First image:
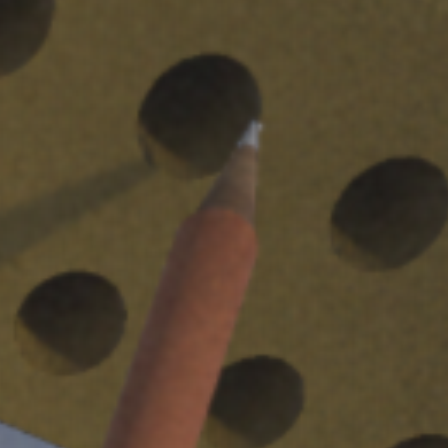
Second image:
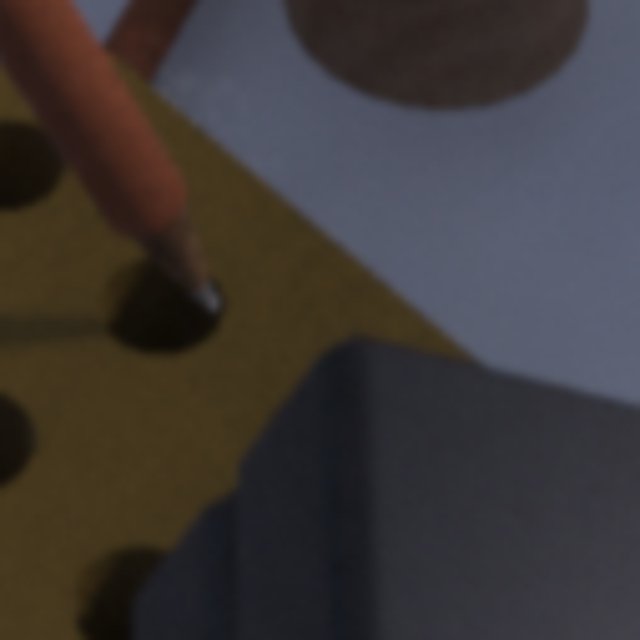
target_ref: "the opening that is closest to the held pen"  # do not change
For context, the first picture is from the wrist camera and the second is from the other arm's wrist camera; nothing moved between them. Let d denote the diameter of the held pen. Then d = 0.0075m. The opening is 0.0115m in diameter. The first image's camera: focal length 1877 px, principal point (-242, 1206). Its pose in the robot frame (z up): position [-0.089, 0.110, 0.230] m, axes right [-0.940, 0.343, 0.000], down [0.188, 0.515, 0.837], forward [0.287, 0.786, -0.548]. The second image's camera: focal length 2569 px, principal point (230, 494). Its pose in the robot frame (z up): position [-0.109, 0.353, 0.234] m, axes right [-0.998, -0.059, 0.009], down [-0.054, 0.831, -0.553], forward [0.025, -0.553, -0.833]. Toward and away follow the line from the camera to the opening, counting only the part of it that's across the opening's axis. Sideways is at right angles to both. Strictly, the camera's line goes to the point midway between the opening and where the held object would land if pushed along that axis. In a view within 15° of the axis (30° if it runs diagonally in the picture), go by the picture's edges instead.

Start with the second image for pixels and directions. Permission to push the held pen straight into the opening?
Not yet. Swing the held pen's tail end 21° right, pivoting on its leading end. Shift the held pen 5 mm left and 2 mm farther from the camera. Then guide it straight in.
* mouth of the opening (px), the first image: (198, 118)
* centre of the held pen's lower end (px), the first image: (255, 125)
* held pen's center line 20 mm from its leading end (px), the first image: (206, 274)
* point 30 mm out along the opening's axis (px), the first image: (243, 302)
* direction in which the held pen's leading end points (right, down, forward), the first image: [0.32, -0.87, 0.37]
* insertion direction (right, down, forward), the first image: [0.00, -0.84, 0.55]
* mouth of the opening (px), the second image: (161, 305)
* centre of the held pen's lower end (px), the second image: (213, 307)
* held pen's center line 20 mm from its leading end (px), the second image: (128, 175)
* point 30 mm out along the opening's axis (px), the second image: (156, 78)
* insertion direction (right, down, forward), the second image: [-0.01, 0.55, 0.83]
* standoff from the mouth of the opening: 2 mm
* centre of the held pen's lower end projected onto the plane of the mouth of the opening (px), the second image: (213, 320)
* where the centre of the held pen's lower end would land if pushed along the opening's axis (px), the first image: (252, 115)
